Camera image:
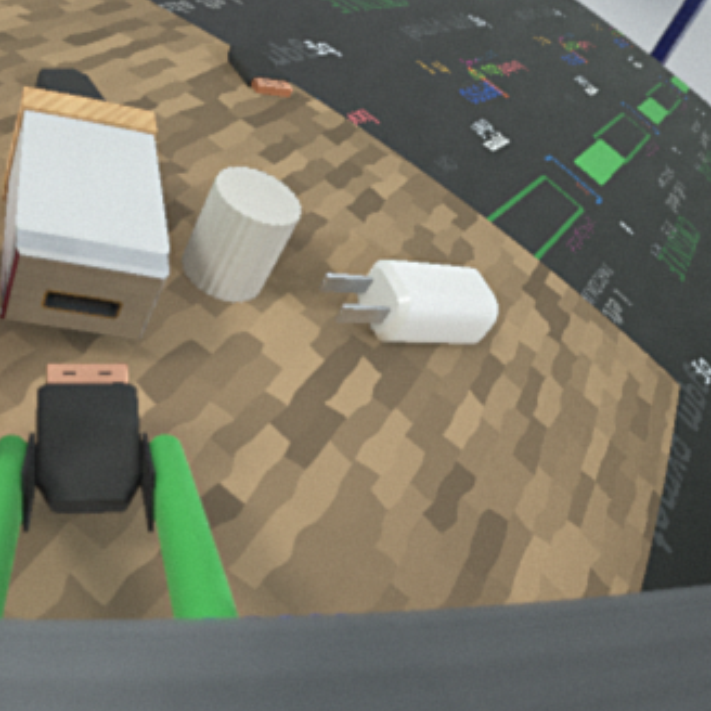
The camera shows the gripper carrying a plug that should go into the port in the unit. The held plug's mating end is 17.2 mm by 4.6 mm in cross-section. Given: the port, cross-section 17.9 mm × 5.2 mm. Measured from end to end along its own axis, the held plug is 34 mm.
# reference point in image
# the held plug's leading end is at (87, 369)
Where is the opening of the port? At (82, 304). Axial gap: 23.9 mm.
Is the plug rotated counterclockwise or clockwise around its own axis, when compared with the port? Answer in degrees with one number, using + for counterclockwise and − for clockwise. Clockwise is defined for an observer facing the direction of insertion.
14

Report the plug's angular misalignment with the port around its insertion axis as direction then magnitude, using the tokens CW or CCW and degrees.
CCW 14

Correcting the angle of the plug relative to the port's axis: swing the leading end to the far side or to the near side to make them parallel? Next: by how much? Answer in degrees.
Far side, 1°

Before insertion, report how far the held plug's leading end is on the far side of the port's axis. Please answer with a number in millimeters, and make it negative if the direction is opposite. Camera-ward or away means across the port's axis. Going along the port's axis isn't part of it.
-4.0

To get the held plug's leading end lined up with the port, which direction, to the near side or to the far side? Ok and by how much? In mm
Far side, 4.0 mm
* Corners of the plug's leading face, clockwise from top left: (46, 363), (127, 362), (126, 376), (47, 377)
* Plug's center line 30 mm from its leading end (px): (88, 490)
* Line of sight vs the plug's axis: 50°
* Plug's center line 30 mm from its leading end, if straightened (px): (89, 488)
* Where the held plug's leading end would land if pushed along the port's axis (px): (85, 292)
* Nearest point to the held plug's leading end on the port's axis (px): (83, 382)
